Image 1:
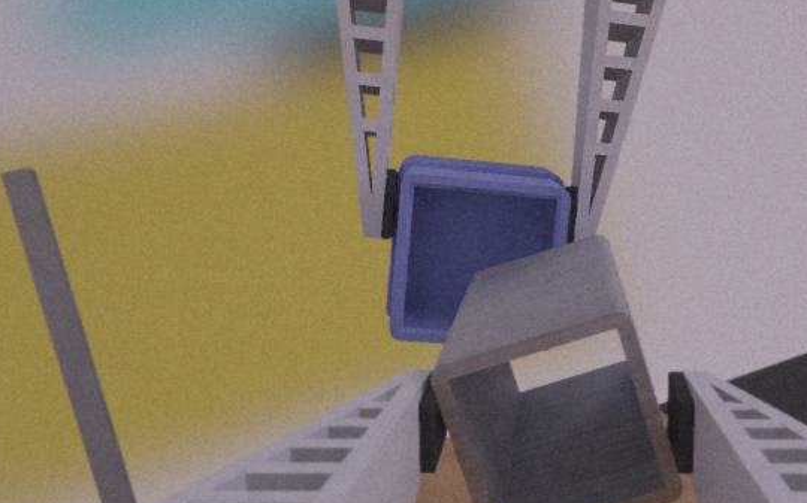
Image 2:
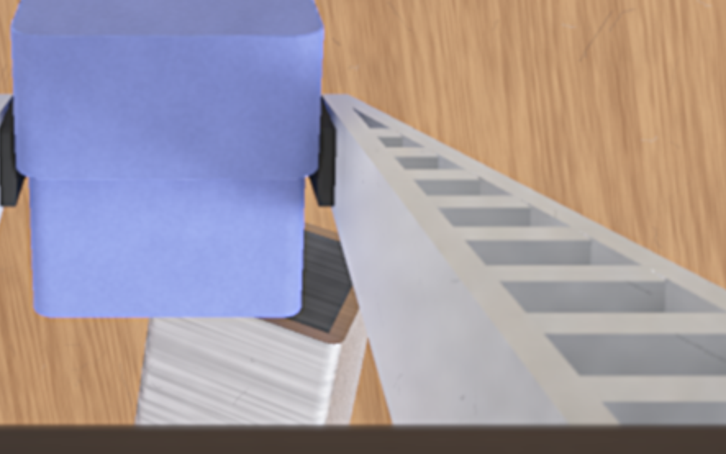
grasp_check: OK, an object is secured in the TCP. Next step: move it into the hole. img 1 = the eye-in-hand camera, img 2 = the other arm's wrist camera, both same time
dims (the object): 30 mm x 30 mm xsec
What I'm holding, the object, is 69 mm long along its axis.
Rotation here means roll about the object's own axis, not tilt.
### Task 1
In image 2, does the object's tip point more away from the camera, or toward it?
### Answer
Toward

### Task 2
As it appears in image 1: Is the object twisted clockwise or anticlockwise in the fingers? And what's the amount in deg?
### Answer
Anticlockwise, 18 degrees
